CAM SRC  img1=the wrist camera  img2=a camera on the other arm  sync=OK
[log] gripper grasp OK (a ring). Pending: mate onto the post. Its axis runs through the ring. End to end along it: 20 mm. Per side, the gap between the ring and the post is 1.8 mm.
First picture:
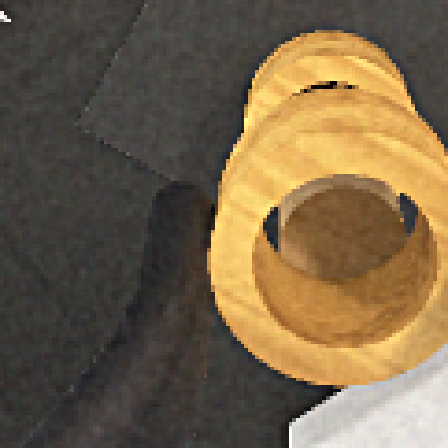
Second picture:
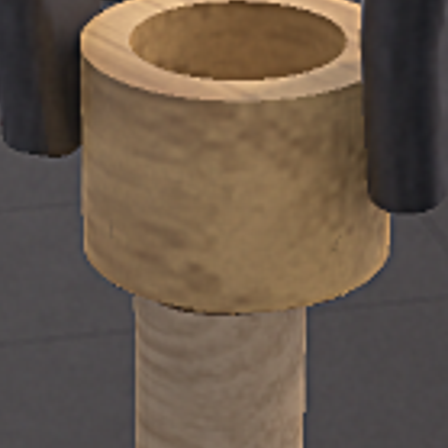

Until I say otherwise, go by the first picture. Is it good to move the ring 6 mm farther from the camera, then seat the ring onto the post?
Yes. It's already straight, so go ahead.

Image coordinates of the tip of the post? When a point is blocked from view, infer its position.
(343, 248)

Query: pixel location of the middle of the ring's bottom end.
(338, 202)

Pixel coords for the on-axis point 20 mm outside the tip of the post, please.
(351, 313)

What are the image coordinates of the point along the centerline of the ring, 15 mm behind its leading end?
(343, 246)

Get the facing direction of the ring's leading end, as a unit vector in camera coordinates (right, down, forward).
[0.00, -0.32, 0.95]

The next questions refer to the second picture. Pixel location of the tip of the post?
(220, 275)

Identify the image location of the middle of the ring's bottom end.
(234, 243)

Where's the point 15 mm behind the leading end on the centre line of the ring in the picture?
(236, 93)

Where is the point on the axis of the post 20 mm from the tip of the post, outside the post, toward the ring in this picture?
(222, 70)

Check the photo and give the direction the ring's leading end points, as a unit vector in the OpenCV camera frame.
[0.04, 0.90, 0.42]

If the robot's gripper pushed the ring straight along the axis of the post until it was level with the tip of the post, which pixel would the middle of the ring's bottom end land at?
(234, 246)

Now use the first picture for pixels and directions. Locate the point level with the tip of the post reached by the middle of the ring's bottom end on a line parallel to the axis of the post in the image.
(338, 202)

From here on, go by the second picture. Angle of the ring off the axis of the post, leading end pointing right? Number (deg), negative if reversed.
0
